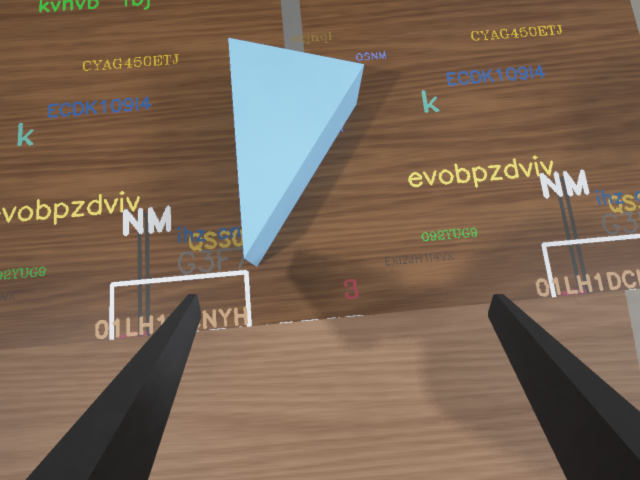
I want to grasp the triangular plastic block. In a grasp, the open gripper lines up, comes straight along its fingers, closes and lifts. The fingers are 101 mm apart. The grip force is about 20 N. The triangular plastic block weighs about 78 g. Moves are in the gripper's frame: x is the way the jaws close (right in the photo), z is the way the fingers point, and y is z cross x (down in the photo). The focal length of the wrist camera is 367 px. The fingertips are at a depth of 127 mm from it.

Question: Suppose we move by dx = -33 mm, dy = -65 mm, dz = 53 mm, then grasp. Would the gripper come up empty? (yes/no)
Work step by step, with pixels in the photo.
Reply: Open fingertips: [124, 81] and [388, 82]
Their height above the table: 44 mm
Way in: clear.
Between the pads: nothing. They close 13 mm short of it.
Answer: yes

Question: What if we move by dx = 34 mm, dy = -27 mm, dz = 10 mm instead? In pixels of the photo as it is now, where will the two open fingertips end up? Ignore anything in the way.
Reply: [297, 222] and [597, 222]

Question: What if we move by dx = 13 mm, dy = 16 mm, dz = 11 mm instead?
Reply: [246, 318] and [500, 317]
